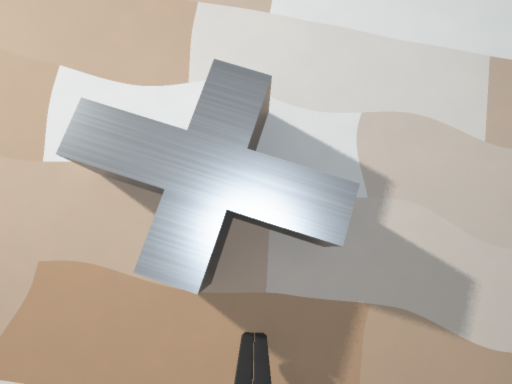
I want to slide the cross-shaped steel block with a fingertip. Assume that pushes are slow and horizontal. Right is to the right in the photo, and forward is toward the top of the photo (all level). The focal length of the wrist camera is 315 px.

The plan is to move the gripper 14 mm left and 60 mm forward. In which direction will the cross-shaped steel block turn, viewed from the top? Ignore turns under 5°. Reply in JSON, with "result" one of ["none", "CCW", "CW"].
{"result": "none"}

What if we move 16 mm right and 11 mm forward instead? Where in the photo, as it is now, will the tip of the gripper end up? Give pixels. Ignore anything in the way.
(292, 310)

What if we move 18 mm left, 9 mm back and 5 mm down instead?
(211, 357)

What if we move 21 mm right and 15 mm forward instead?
(304, 299)
